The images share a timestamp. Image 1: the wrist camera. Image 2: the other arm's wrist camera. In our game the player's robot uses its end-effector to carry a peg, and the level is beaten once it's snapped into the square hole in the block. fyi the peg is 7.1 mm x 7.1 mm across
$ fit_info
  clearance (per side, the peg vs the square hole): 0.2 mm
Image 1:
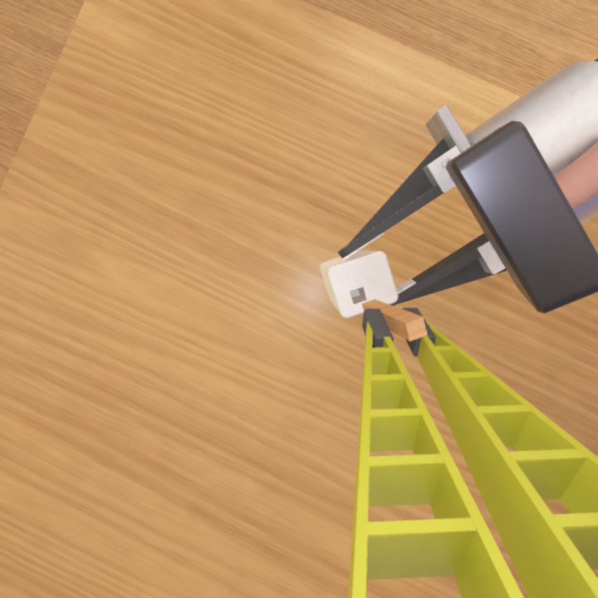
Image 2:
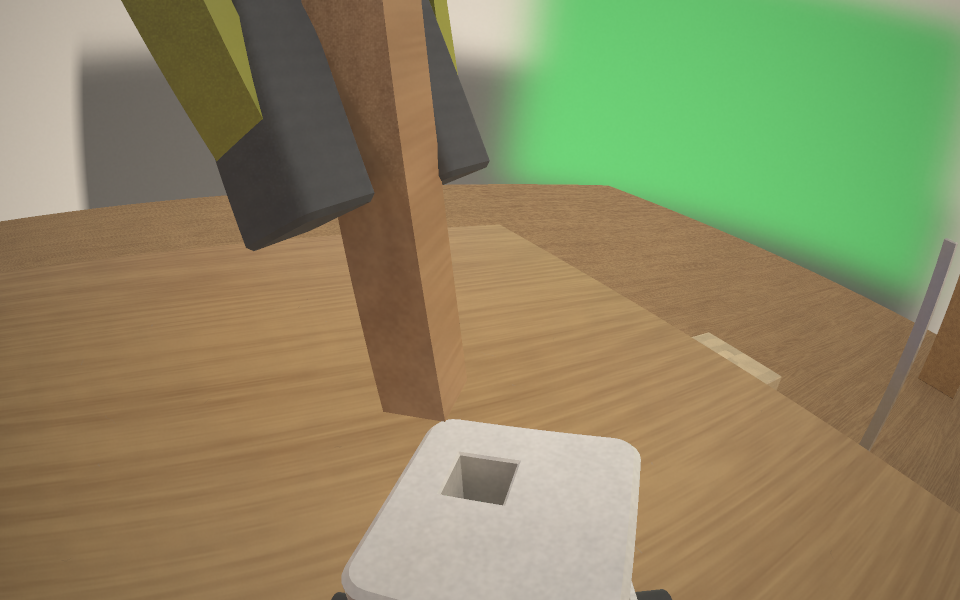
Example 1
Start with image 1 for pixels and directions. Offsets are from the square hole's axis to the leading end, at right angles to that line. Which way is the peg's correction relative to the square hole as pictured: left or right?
Left

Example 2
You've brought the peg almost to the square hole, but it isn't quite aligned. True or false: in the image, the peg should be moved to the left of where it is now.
True

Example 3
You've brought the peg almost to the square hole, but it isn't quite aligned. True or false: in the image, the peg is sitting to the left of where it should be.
False

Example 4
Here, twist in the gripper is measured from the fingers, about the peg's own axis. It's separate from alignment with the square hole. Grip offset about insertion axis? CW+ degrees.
-16°

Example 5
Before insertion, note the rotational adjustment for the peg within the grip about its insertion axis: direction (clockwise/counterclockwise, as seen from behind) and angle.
Clockwise, 16°

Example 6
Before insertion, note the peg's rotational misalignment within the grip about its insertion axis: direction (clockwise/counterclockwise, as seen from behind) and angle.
Counterclockwise, 16°

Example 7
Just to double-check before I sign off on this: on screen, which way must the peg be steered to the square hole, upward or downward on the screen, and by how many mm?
Upward, 4.2 mm

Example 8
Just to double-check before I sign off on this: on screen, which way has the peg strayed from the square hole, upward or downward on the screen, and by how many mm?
Downward, 4.2 mm

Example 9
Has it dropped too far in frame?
Yes

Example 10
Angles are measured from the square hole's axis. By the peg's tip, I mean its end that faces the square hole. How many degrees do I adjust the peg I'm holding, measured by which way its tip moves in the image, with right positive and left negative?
7°

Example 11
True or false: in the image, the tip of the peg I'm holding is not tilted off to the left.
False
